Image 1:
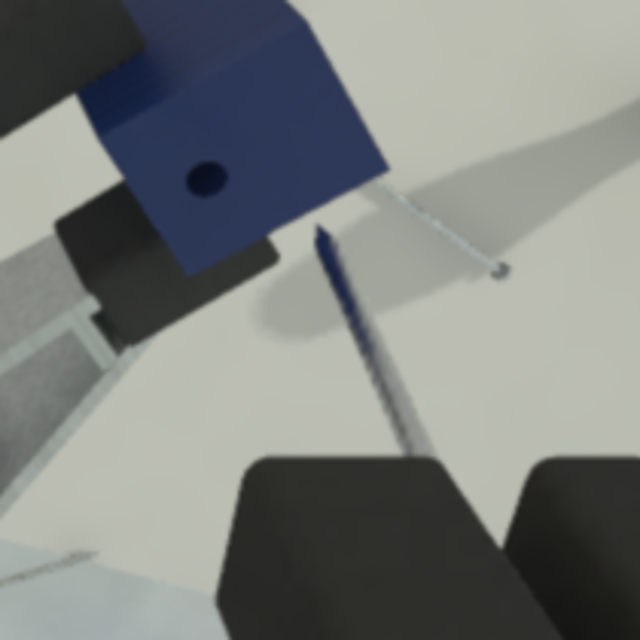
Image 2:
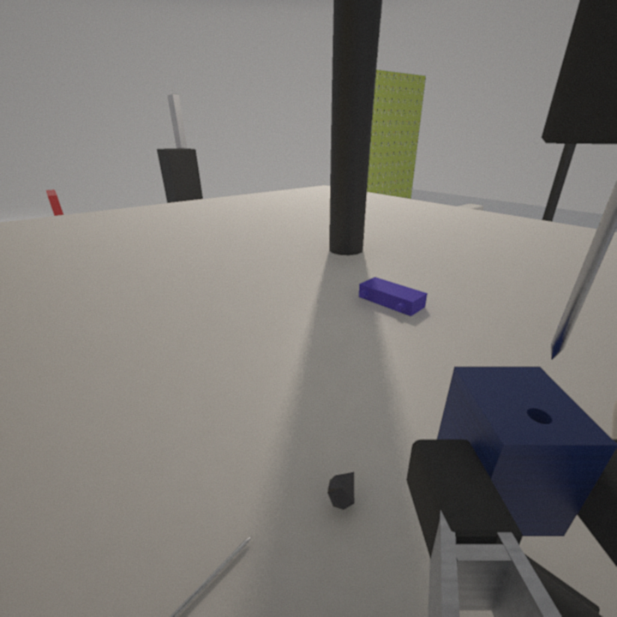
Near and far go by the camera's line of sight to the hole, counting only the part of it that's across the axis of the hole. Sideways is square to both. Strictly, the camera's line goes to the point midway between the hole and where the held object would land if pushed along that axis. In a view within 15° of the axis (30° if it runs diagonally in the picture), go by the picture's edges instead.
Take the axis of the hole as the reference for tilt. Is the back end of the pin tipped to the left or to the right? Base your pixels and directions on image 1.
left
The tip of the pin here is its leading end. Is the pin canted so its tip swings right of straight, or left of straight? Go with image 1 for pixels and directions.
Right
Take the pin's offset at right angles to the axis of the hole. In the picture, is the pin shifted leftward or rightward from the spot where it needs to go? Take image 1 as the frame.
It's shifted rightward.
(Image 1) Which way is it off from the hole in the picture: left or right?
Right
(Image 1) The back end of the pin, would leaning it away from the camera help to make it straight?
Yes
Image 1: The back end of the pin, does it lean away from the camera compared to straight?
No
